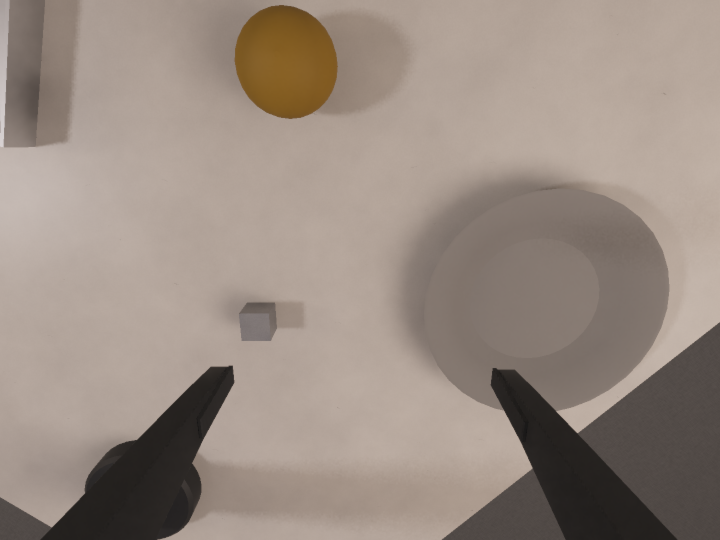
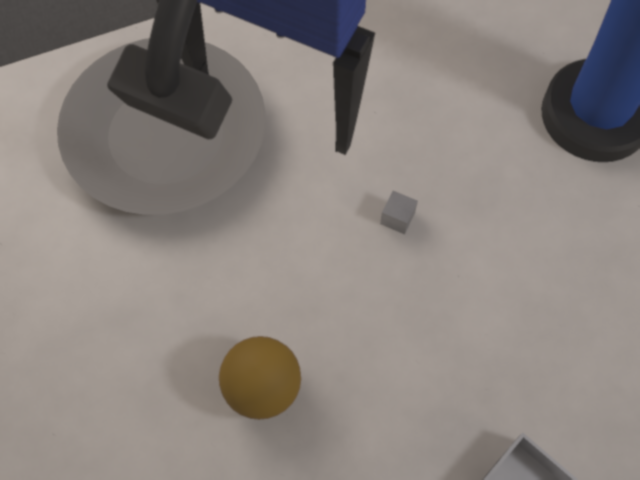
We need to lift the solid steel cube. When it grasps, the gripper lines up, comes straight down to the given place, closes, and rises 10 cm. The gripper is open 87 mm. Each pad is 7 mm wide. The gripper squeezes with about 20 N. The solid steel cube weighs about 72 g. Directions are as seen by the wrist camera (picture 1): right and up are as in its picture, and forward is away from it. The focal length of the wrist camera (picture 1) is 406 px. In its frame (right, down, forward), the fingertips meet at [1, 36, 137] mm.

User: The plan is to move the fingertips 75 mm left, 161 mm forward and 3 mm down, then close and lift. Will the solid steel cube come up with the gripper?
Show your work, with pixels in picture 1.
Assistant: Open fingertips: [199, 321] and [318, 322]
Their height above the table: 8 mm
Way in: clear.
The fingers overlap it by 13 mm from their tips.
Width at the pads: 20 mm
Once gripped, the pads press on it head-on.
Weight: about 72 g
Center of mass: [258, 321], 2 mm horizontally from the middle of where it's gripped
The pads can hold that.
Answer: Yes.

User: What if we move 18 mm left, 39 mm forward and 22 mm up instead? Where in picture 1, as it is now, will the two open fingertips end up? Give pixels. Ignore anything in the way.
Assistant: [221, 301] and [421, 303]

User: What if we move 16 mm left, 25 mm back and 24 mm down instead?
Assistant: [147, 482] and [462, 486]

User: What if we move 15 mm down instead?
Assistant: [234, 418] and [492, 421]

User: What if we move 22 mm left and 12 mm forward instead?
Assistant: [184, 365] and [422, 368]

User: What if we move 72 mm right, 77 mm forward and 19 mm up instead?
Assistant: [416, 301] and [581, 302]

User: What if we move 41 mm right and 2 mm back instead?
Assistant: [354, 375] and [617, 378]

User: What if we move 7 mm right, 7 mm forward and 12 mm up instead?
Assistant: [260, 336] and [505, 338]

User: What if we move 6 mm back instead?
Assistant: [227, 378] and [497, 381]
